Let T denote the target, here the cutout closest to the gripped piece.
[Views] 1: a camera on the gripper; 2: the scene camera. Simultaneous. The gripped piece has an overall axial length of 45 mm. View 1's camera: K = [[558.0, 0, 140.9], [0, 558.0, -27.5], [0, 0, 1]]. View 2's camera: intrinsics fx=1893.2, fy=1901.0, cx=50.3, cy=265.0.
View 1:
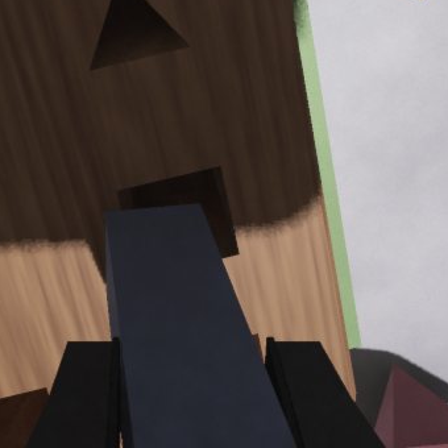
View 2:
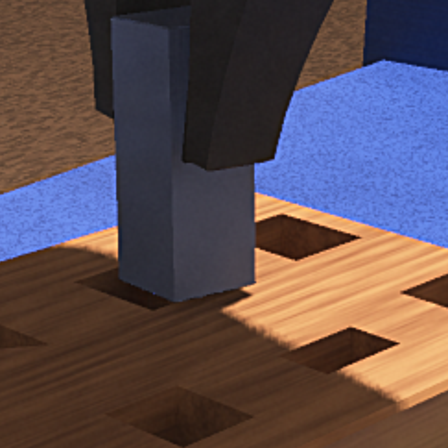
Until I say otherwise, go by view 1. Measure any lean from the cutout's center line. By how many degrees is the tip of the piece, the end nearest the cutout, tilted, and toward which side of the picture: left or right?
4° to the left
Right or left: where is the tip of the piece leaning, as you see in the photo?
left
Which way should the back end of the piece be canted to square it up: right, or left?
It should be canted left.
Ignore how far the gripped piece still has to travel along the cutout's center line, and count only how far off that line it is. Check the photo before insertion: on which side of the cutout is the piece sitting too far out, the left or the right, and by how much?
The left, 5 mm
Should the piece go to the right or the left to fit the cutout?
It should go to the right.
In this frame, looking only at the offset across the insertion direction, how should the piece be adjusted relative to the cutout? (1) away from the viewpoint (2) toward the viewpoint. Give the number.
2
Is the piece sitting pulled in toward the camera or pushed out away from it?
Pushed out away from the camera, 3 mm.
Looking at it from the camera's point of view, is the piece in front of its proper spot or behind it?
behind
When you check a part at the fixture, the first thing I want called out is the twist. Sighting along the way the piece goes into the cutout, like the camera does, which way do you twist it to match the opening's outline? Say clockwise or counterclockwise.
counterclockwise
